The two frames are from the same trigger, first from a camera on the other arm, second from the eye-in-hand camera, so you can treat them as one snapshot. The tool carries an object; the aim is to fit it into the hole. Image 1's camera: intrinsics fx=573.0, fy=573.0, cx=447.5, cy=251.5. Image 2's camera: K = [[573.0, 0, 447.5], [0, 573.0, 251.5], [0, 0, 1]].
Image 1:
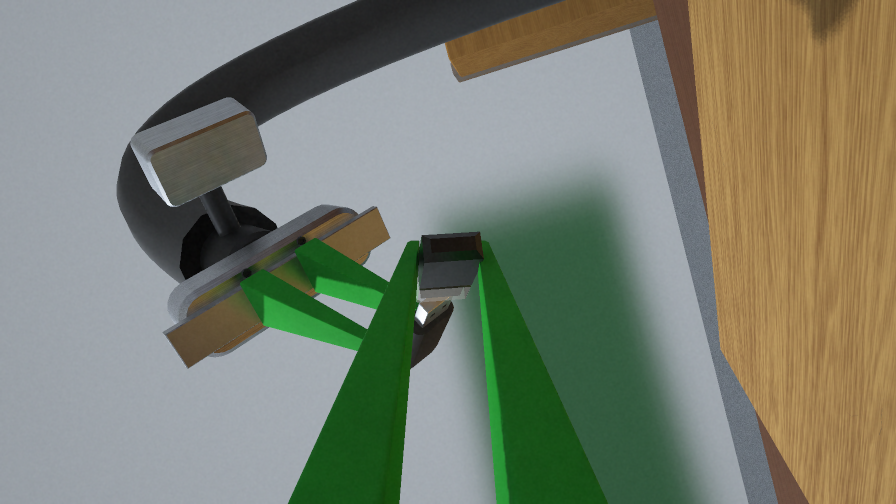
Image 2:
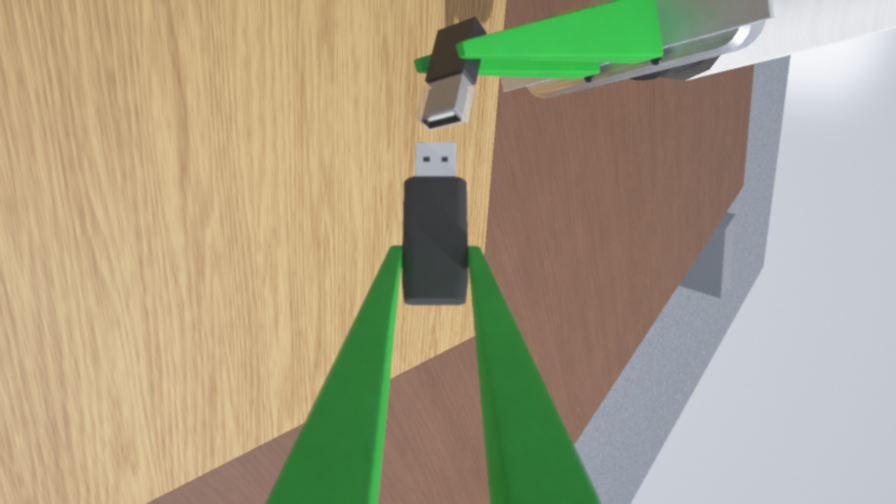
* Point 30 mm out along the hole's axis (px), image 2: (421, 206)
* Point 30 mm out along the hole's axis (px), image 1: (432, 314)
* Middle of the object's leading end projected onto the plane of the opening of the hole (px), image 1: (439, 289)
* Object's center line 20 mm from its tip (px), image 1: (427, 323)
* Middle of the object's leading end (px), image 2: (435, 145)
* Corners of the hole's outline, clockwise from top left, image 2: (420, 120), (453, 111), (462, 121), (429, 129)
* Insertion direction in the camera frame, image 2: [0.18, -0.90, 0.39]

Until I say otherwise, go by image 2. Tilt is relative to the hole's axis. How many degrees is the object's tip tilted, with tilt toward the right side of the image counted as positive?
-11°

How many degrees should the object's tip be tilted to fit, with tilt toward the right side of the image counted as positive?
11°
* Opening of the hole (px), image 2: (441, 120)
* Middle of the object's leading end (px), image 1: (437, 298)
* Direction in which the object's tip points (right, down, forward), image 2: [0.00, -0.95, 0.32]
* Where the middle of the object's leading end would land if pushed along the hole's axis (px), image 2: (441, 120)
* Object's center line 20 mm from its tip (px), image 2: (435, 207)

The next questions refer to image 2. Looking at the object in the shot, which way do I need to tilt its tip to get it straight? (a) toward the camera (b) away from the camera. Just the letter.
b
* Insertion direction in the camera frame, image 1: [0.10, -0.35, -0.93]

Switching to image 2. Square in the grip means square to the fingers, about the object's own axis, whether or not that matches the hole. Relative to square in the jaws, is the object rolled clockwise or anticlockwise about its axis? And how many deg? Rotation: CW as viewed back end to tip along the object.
0°
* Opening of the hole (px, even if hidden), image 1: (439, 289)

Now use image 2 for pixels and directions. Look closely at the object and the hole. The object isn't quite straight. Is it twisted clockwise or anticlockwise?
clockwise

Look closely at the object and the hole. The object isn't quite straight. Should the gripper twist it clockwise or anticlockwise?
anticlockwise
